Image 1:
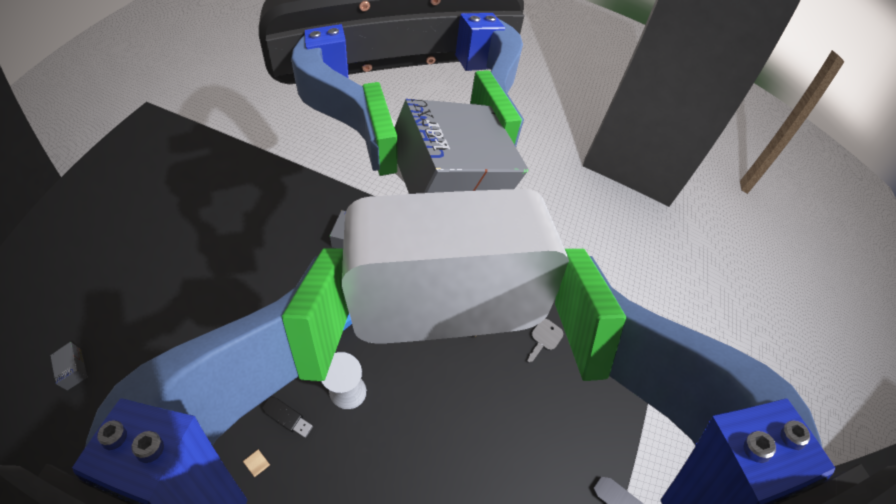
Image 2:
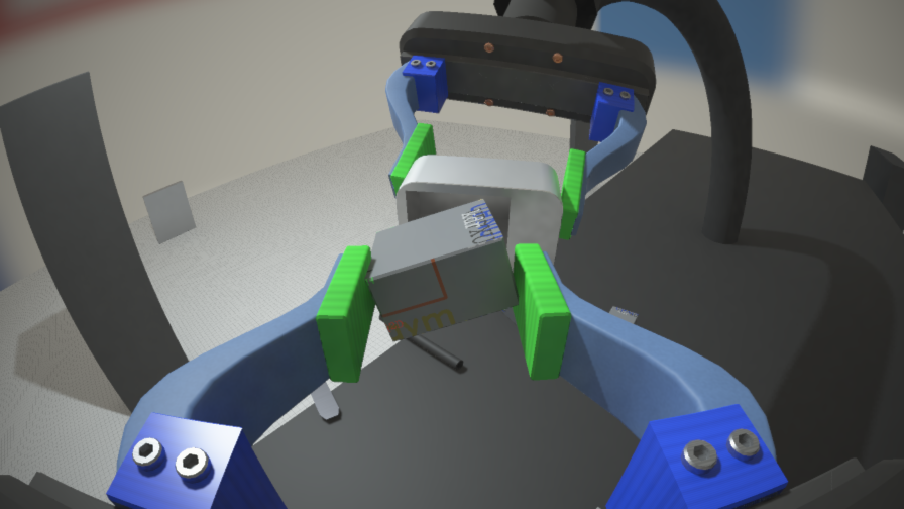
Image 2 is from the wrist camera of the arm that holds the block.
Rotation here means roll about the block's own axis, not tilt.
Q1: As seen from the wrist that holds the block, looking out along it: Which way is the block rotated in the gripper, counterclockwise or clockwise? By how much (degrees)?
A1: counterclockwise, 16.8°
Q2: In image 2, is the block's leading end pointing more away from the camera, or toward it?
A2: away
